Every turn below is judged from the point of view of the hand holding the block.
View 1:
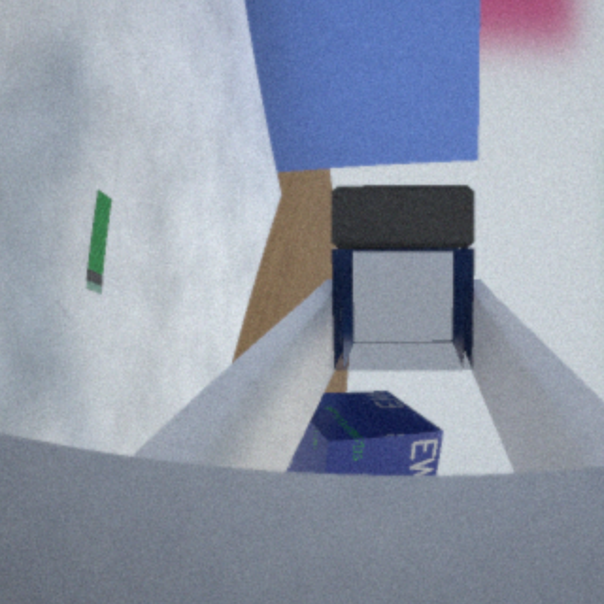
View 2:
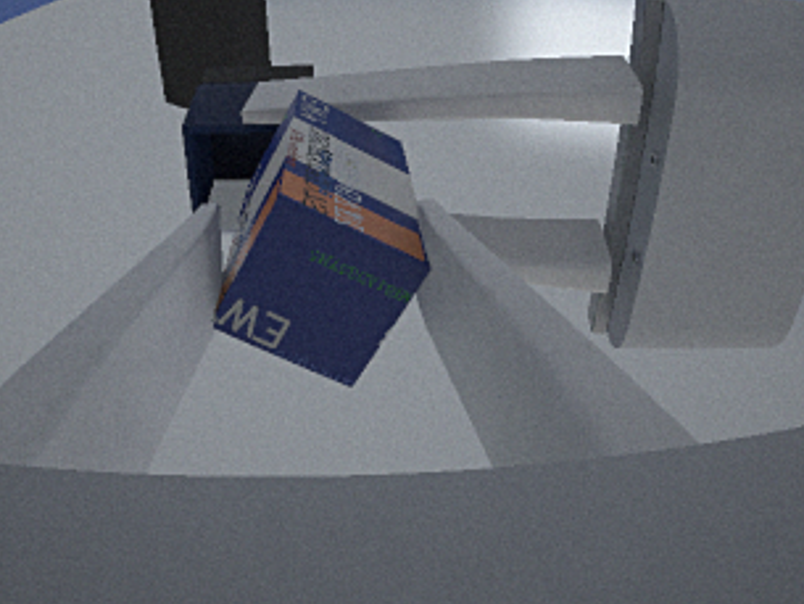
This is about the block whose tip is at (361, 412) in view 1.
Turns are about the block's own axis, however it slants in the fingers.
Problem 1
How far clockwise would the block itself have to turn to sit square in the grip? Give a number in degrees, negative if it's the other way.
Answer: -29

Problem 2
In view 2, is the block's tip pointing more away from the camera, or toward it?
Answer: Away
